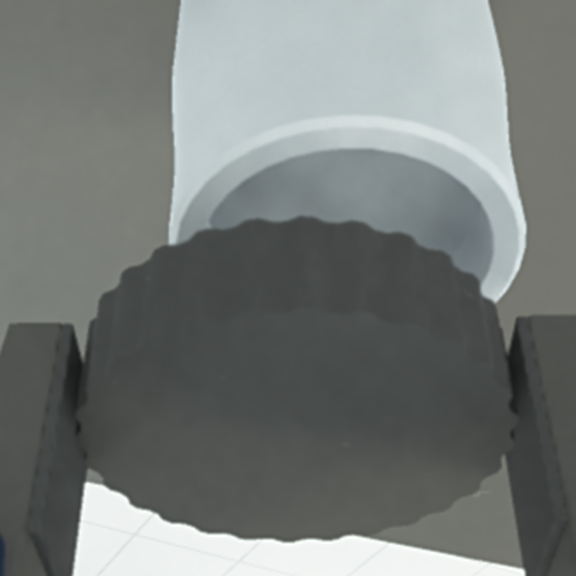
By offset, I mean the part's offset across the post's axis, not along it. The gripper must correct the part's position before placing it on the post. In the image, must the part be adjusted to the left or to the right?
To the right

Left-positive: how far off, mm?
7.1 mm

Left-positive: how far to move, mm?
-7.1 mm

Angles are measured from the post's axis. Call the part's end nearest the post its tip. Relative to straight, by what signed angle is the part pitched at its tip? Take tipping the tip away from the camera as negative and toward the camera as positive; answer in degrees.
+2°

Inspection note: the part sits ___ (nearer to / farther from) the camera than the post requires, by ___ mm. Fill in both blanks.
Farther from, 6.7 mm
